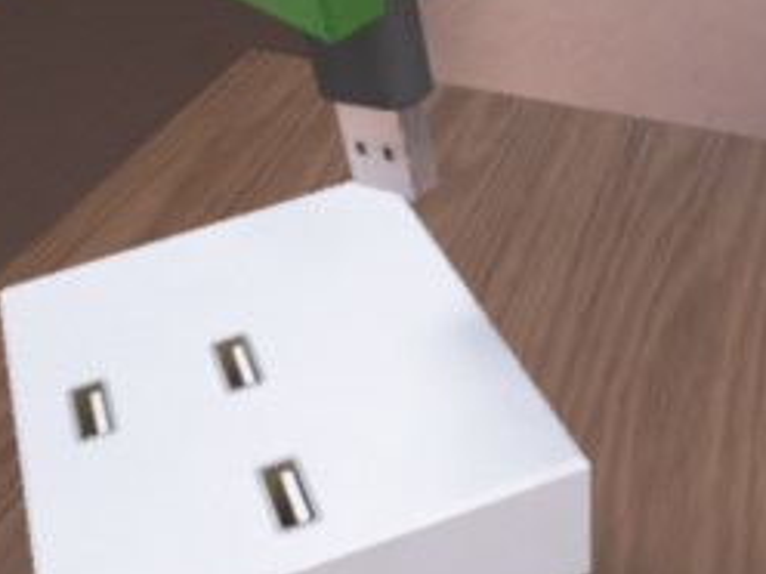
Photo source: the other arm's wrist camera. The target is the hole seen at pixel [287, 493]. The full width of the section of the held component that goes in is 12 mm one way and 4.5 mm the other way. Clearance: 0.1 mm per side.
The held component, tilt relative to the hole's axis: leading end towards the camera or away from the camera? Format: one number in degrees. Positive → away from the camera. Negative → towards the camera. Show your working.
If it were straight, the held component would be seen about 60° from end-on
It's seen about 68° from end-on
Its rear end leans 68 - 60 = 8° away from the camera, so its leading end points towards the camera
So: -8

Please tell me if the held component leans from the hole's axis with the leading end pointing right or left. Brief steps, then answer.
Leading end at (396, 185)
10 mm back along its center line: (379, 110)
If it were straight, that would be at (385, 114)
The difference has a component of 4.4 px left
At about 7.94 px/mm, that's 4.4 / 7.94 = 0.6 mm
Its rear end leans asin(0.6 / 10) = 3° that way, so its leading end points right
So: right

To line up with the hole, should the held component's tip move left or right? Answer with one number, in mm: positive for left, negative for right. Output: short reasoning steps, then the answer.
Leading end at (396, 185), hole at (287, 493)
Gap along the axis ≈ 27.0 mm
Pushed straight in, it lands at (420, 344)
Its miss has a component of 162.4 px right
Scale that way ≈ 6.96 px/mm
Offset = 162.4 / 6.96 = 23.3 mm
So: 23.3

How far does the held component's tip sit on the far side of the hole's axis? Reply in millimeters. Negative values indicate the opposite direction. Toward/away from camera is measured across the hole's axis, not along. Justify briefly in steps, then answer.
Leading end at (396, 185), hole at (287, 493)
Gap along the axis ≈ 27.0 mm
Pushed straight in, it lands at (420, 344)
Its miss has a component of 116.4 px away from the camera
Scale that way ≈ 4.68 px/mm
Offset = 116.4 / 4.68 = 24.9 mm
So: 24.9

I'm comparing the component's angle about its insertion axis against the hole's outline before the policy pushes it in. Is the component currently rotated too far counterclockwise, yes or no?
Yes.

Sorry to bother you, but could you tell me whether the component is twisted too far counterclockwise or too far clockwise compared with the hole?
Counterclockwise

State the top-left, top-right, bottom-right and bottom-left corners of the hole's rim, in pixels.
(259, 470), (292, 458), (316, 518), (282, 530)

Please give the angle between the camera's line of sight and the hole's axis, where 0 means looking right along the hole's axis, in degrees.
45

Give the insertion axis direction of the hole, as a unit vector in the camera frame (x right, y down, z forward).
[0.13, 0.66, 0.74]
